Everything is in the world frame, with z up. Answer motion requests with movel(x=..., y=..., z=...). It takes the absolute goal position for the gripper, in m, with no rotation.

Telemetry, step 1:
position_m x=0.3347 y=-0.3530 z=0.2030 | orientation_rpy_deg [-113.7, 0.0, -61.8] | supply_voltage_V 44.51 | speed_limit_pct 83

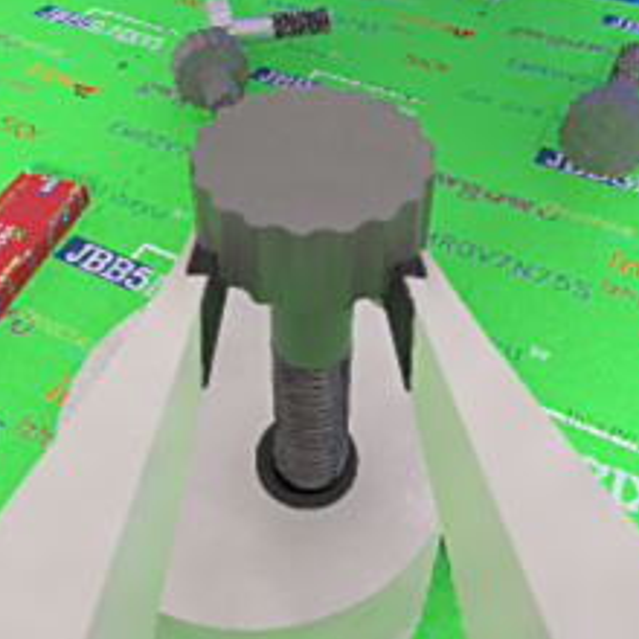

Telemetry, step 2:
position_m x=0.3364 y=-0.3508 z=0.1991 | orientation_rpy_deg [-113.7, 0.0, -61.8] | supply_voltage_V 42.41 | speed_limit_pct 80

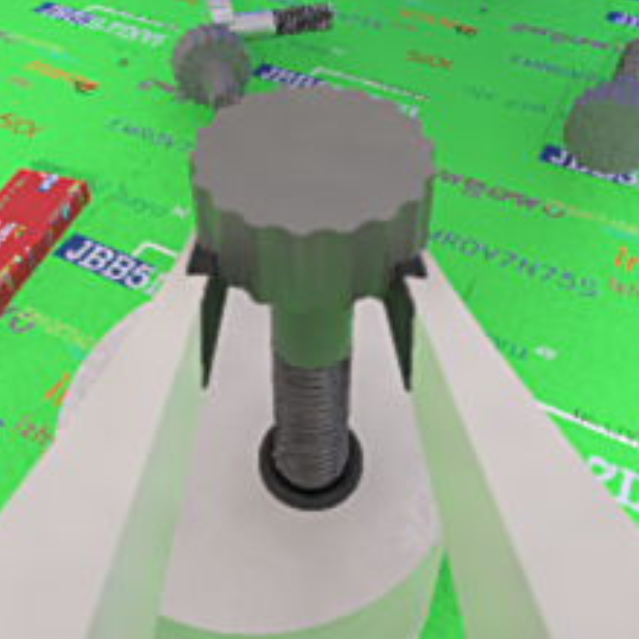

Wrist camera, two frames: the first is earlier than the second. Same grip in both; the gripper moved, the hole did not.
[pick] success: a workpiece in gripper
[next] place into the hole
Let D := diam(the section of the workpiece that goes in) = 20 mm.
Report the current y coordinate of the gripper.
-0.3508
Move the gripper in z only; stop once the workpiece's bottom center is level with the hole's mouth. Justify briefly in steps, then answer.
Now at x=0.3364 y=-0.3508 z=0.1991
Move by x=0.0000 y=0.0000 z=-0.0003
x: 0.3364 + 0.0000 = 0.3364
y: -0.3508 + 0.0000 = -0.3508
z: 0.1991 - 0.0003 = 0.1988
So: movel(x=0.3364, y=-0.3508, z=0.1988)
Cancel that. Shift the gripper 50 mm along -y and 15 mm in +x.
movel(x=0.3514, y=-0.4008, z=0.1991)
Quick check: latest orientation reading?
[-113.7, 0.0, -61.8]
